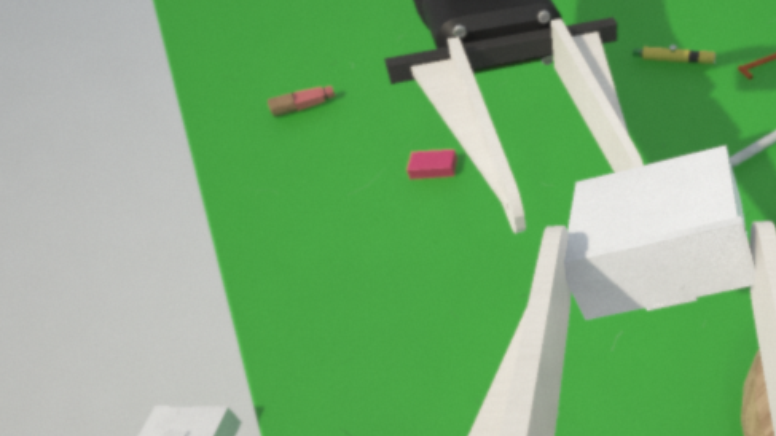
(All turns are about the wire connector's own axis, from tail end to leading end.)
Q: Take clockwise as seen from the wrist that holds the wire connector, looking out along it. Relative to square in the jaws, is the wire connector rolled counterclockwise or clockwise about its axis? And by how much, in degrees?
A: 15 degrees counterclockwise
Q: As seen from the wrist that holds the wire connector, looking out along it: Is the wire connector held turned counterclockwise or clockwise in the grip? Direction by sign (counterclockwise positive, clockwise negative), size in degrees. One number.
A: 15
